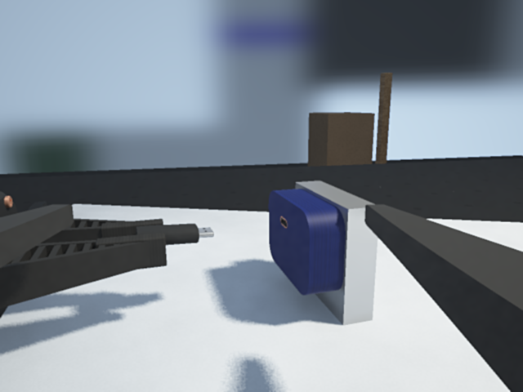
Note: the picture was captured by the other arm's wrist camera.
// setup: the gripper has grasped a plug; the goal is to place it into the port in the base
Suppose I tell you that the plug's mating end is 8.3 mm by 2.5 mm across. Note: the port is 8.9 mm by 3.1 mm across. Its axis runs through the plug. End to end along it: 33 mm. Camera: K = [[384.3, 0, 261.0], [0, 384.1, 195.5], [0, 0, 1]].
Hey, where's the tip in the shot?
(212,231)
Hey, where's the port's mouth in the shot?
(283,222)
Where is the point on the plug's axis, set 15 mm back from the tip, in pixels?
(178,234)
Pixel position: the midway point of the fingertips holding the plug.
(164,240)
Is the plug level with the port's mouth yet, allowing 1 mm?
no
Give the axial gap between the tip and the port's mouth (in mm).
33
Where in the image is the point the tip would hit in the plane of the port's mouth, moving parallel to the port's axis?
(281,225)
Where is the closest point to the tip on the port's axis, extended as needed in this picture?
(213,229)
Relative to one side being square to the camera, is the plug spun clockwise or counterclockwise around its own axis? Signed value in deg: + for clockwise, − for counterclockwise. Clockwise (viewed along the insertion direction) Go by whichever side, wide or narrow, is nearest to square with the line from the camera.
+21
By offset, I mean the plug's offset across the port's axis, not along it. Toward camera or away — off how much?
4 mm away from the camera.
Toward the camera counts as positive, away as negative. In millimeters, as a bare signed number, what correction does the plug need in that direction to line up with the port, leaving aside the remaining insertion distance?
4
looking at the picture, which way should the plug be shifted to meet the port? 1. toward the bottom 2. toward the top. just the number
2
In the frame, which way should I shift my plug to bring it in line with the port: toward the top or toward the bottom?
top
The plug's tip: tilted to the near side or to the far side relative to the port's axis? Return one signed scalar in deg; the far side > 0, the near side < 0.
+5
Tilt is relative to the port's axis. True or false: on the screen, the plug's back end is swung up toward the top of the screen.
True
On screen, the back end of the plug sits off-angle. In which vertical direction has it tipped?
Up
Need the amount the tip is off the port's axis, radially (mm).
4
